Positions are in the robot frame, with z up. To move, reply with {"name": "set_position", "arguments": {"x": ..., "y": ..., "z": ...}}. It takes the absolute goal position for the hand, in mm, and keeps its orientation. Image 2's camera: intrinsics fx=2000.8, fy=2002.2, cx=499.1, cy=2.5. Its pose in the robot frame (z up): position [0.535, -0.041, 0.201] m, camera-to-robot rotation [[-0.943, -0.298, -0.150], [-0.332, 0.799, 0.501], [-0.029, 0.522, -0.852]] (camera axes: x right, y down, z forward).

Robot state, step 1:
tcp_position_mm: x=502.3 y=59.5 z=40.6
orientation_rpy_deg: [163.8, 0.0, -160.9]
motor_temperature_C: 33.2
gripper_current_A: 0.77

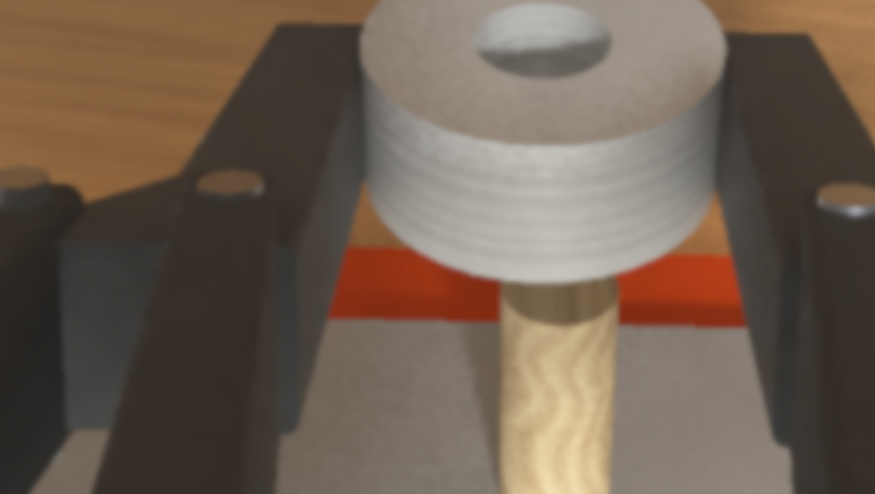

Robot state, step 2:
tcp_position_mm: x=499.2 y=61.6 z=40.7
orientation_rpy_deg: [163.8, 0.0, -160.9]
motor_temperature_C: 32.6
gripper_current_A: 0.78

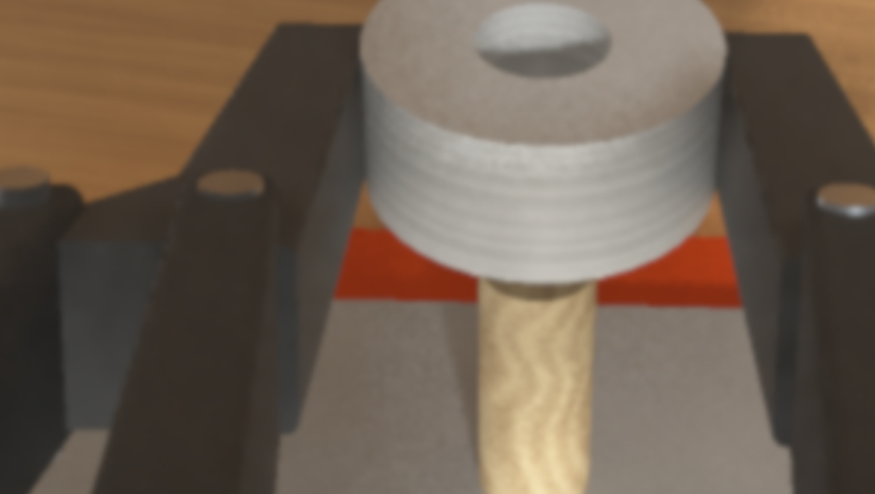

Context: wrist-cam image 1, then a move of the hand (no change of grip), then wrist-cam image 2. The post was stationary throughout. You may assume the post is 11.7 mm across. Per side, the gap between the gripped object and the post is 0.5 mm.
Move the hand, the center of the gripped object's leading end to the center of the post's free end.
{"name": "set_position", "arguments": {"x": 495.6, "y": 72.1, "z": 40.6}}

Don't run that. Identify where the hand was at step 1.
x=502.3 y=59.5 z=40.6

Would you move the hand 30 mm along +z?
{"name": "set_position", "arguments": {"x": 499.2, "y": 61.6, "z": 70.7}}
